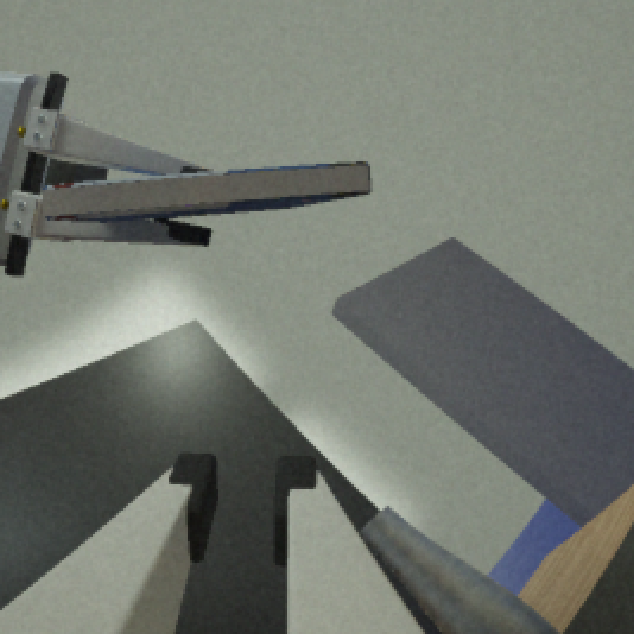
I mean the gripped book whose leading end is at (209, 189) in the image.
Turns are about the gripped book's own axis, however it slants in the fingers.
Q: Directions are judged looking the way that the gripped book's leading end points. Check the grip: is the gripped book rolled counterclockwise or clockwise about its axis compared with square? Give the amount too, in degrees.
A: clockwise, 16.9 degrees
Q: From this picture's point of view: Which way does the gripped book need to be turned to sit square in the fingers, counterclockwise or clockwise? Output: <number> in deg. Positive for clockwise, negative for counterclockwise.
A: 16.9
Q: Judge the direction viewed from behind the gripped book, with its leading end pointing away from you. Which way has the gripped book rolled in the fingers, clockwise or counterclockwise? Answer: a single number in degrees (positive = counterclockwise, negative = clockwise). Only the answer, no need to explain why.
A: -16.9
